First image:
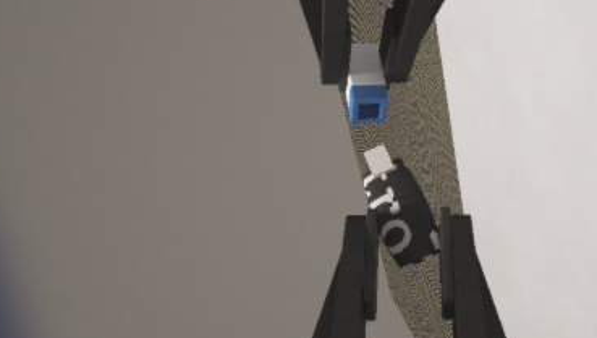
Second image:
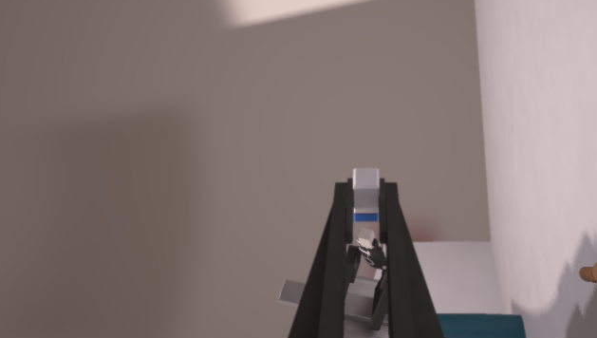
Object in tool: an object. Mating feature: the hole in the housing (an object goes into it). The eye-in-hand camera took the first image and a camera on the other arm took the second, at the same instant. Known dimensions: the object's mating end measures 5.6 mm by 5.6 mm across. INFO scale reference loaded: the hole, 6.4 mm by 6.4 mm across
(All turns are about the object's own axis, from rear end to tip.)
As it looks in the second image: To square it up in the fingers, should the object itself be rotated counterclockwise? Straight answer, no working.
Yes
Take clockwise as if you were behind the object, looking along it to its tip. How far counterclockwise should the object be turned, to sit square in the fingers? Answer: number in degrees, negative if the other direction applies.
-13
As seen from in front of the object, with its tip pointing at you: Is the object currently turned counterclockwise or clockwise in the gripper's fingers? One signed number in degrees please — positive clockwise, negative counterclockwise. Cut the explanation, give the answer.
13
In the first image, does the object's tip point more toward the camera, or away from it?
Away
